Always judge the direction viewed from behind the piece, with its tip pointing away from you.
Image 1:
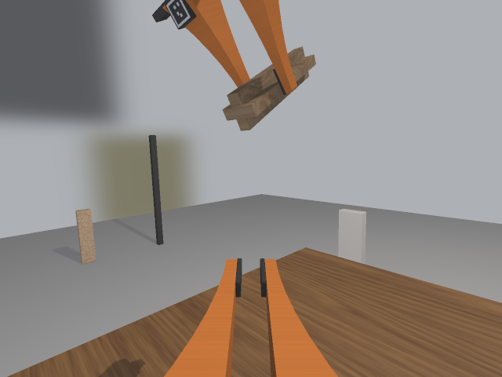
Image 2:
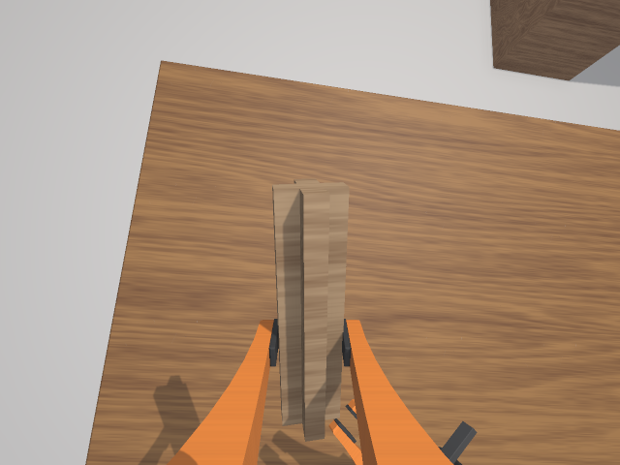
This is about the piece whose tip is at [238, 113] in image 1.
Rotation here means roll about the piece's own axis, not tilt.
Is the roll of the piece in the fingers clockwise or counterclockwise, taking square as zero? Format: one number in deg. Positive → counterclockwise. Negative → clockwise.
9
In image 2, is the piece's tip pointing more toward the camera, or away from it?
Away
